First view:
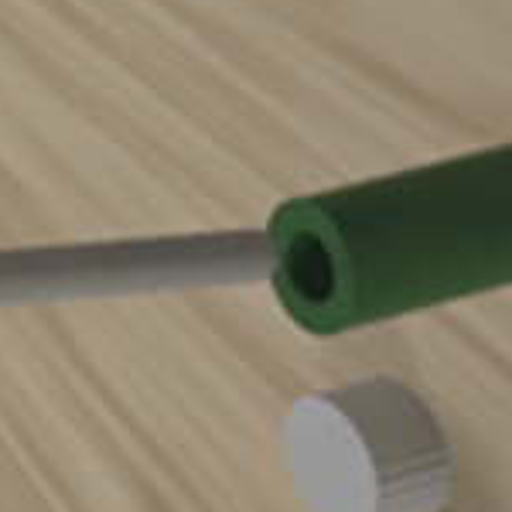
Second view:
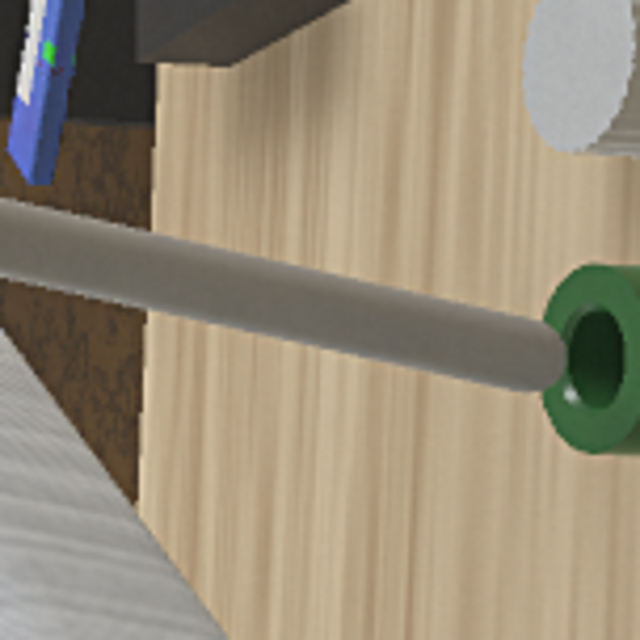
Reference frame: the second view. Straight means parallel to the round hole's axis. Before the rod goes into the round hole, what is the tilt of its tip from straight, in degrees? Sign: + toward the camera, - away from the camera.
-5°

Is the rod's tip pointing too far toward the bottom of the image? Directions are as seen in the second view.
Yes

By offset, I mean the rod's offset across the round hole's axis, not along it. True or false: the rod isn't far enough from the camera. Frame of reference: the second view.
True

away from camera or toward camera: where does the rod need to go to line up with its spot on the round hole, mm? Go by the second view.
away from camera, 3 mm
